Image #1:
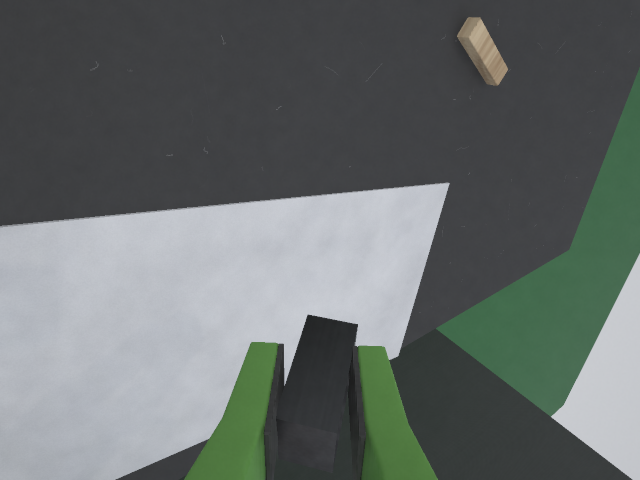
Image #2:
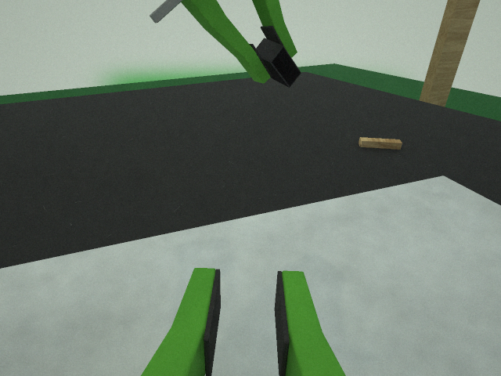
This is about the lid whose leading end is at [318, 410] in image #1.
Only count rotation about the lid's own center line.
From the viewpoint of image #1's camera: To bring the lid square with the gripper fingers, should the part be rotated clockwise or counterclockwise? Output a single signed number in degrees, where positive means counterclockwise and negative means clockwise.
11.6
